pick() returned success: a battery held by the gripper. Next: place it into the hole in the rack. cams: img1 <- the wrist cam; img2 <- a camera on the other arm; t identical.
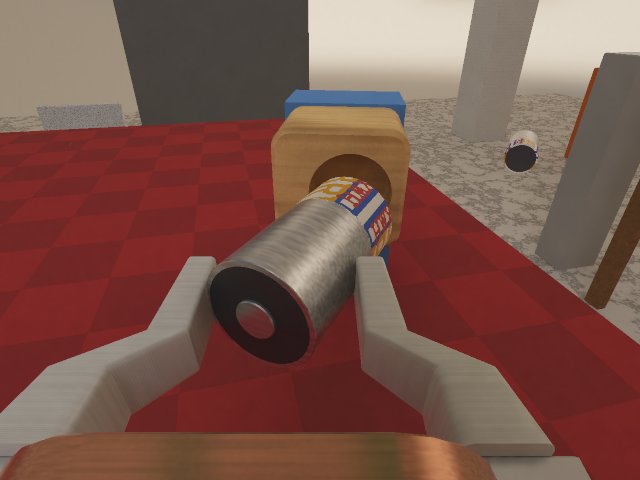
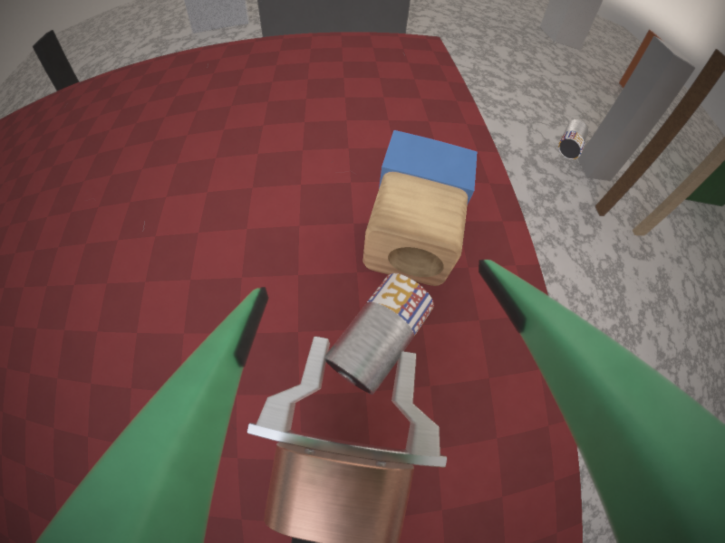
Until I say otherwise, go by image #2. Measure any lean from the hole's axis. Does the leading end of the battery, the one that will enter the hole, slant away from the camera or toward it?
away
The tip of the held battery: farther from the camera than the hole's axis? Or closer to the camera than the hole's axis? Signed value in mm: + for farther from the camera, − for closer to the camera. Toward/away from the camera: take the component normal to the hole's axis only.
1
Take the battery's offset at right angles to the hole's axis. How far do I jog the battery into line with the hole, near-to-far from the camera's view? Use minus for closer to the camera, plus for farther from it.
-1 mm
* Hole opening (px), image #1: (349, 194)
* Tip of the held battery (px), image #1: (349, 218)
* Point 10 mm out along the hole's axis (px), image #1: (349, 204)
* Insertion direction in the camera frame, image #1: [0.09, -0.51, 0.86]
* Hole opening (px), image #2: (415, 263)
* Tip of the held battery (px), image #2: (409, 292)
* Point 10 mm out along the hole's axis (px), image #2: (412, 277)
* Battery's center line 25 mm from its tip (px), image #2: (386, 325)
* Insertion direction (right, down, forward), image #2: [0.26, -0.86, 0.43]
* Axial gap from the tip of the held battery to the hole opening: 19 mm
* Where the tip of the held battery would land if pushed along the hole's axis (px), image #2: (415, 264)
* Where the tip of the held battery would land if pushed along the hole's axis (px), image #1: (350, 197)
